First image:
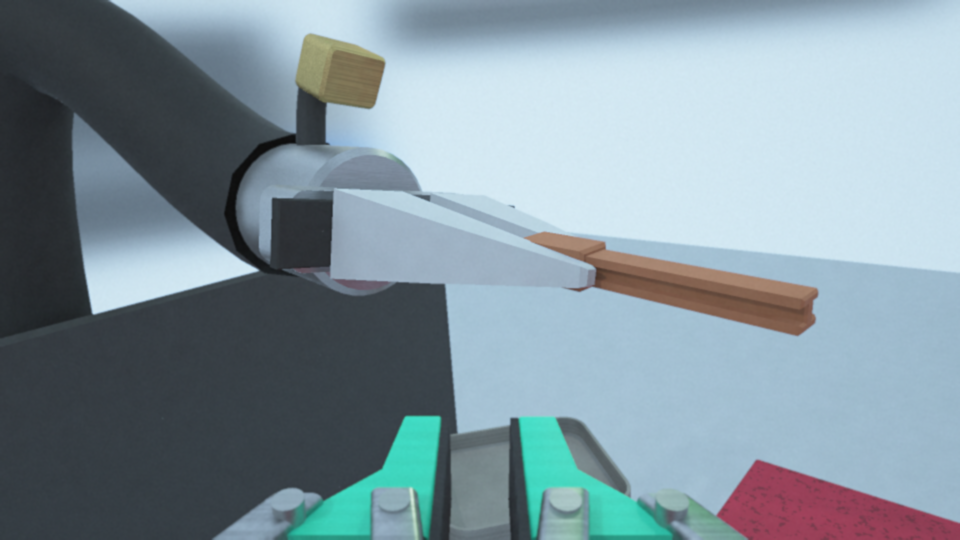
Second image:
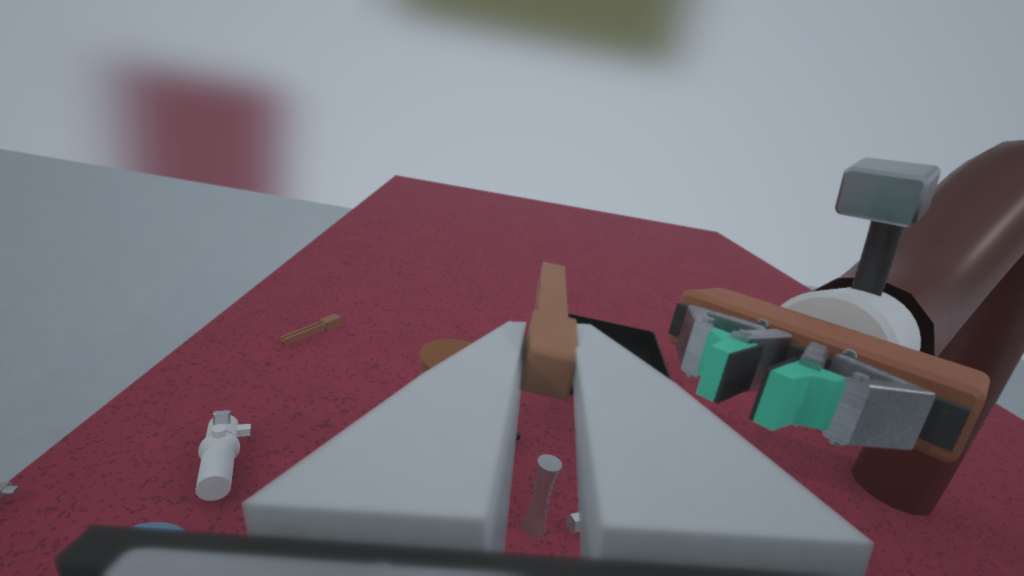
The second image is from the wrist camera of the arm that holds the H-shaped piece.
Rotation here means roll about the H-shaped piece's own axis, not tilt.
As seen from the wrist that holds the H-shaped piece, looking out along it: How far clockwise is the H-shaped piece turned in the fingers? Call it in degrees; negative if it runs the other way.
11.8

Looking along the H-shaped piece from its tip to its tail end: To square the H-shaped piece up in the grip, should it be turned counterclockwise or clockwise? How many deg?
clockwise, 11.8°
